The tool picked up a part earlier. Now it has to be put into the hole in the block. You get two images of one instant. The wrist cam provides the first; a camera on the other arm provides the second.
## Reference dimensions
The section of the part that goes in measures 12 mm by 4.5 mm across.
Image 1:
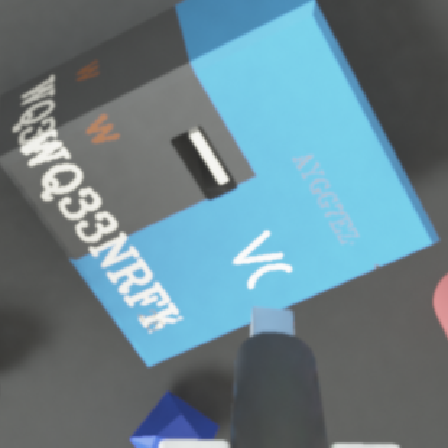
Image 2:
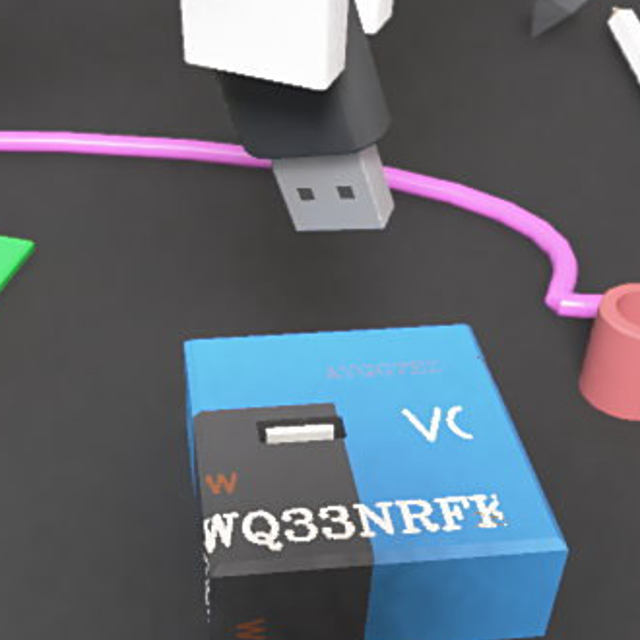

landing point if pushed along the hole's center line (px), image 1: (222, 182)
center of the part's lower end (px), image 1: (268, 356)
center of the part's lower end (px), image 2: (345, 219)
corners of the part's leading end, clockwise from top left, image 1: (252, 305), (292, 309), (285, 407), (245, 403)
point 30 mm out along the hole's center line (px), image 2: (311, 248)
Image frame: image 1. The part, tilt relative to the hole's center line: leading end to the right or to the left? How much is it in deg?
5.8° right
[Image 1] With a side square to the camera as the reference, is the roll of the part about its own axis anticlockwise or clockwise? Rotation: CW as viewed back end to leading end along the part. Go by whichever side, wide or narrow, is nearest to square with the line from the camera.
clockwise
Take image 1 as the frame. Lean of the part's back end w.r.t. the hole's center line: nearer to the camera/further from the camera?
nearer
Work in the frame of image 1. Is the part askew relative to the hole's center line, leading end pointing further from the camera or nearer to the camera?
further
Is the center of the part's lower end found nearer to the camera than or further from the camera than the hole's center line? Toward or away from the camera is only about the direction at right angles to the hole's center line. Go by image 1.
further
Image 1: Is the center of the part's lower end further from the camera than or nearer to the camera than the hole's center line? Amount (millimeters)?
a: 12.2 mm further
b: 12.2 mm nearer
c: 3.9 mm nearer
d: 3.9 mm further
d
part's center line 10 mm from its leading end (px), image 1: (271, 402)
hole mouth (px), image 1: (204, 164)
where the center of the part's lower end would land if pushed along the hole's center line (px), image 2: (329, 423)
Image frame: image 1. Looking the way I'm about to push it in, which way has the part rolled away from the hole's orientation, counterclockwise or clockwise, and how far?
Clockwise, 30.6°.
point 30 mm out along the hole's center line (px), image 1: (241, 313)
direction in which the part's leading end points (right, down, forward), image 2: [0.33, 0.68, 0.65]
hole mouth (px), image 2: (301, 429)
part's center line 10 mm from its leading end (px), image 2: (321, 152)
